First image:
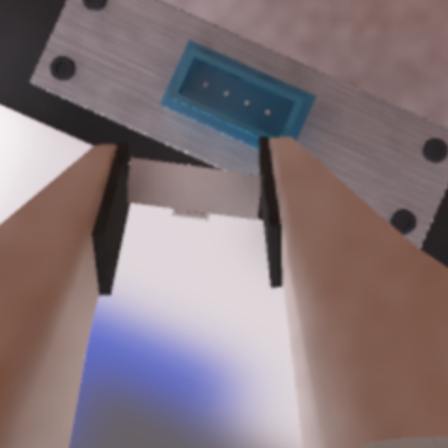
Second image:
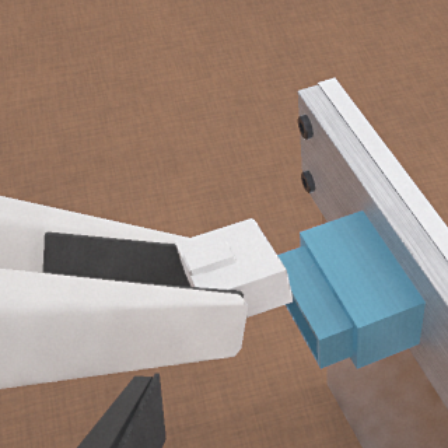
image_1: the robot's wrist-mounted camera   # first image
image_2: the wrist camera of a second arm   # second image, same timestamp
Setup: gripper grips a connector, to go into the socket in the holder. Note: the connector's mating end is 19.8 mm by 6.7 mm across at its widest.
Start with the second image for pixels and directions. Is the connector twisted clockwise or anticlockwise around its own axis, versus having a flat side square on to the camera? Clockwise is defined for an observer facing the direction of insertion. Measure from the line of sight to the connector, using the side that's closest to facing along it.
clockwise
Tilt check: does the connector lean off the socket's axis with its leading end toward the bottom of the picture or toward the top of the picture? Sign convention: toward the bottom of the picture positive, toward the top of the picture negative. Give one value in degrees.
+1
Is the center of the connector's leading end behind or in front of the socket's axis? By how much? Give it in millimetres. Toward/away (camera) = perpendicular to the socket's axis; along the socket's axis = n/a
in front, 13.6 mm
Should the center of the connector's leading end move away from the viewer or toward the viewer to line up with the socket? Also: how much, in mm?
away, 13.6 mm
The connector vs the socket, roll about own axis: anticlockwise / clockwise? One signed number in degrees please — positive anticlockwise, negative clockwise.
+17
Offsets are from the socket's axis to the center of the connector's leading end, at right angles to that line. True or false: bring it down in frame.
True
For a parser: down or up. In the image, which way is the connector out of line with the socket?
up
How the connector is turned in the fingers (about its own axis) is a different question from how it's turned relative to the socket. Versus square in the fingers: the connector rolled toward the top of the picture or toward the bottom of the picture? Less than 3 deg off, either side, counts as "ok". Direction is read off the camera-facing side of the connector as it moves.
down
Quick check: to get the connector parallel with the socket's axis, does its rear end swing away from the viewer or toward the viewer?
toward
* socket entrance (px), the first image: (236, 97)
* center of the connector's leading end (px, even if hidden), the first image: (197, 186)
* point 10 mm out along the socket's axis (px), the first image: (234, 93)
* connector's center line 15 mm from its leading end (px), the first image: (194, 189)
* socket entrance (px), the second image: (296, 312)
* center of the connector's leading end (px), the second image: (272, 258)
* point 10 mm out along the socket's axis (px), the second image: (249, 329)
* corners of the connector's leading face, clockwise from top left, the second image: (253, 217), (286, 269), (293, 301), (260, 248)
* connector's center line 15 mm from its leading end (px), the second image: (193, 284)
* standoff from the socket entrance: 3.4 mm
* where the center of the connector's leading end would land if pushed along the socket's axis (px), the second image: (290, 251)
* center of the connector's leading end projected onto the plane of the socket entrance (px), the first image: (199, 185)
